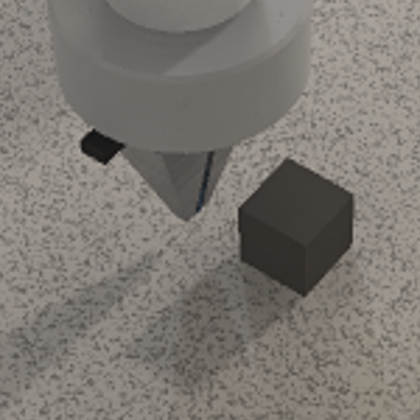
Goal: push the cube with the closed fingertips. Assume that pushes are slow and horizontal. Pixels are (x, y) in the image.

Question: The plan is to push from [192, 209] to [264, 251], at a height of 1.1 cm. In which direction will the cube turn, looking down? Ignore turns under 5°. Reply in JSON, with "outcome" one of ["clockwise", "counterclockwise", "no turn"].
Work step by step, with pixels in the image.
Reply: In the image, it goes mostly right.
The center of mass is at [296, 227]. Projected to the push's height, it's at [296, 232].
The push's line passes below the center of mass.
Pushing right, below the center of mass, turns it counterclockwise.
Answer: {"outcome": "counterclockwise"}
